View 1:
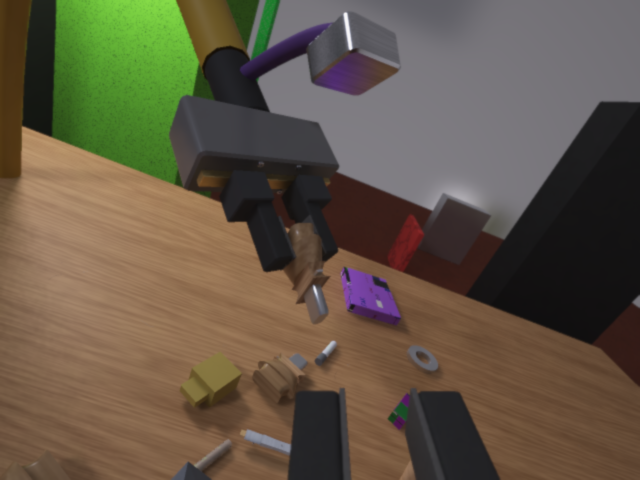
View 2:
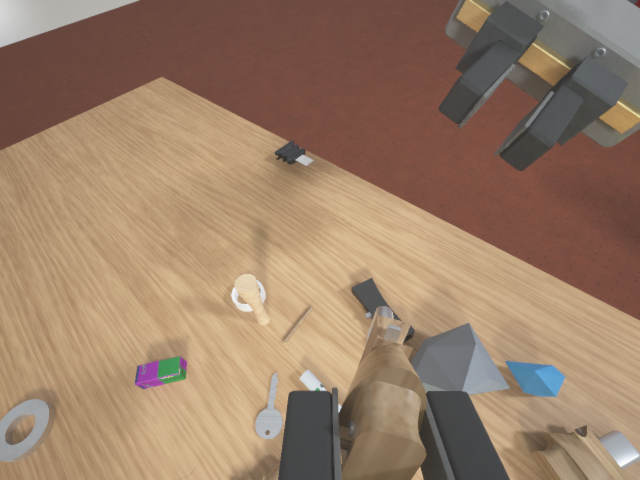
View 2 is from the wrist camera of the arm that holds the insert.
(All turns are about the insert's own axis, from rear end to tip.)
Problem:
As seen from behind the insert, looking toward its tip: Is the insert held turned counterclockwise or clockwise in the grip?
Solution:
clockwise
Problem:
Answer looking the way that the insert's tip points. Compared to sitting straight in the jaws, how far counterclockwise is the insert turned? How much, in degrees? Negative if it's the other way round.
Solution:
-12
